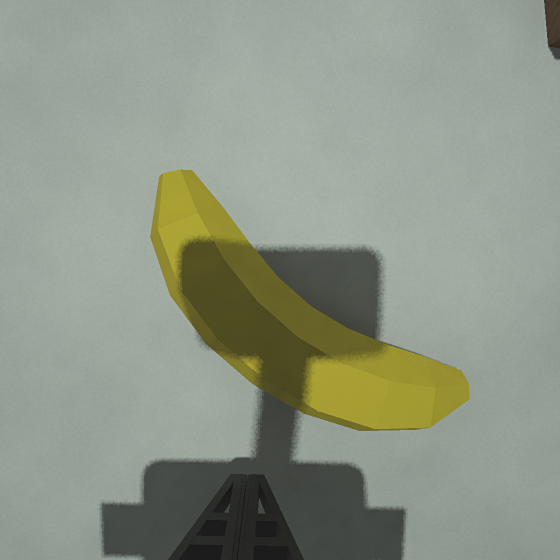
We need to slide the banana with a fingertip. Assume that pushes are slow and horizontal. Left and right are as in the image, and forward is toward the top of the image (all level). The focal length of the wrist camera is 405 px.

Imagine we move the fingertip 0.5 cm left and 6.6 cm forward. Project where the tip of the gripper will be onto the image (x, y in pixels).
[229, 287]

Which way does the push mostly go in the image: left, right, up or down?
up

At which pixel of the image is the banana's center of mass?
[291, 331]

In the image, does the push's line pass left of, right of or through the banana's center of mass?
Left of it

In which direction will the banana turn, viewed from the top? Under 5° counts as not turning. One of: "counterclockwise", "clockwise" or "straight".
clockwise

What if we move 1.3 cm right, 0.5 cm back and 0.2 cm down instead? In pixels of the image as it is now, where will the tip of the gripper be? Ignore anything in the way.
[285, 493]

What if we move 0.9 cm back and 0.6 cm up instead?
[244, 518]

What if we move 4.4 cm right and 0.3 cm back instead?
[378, 489]
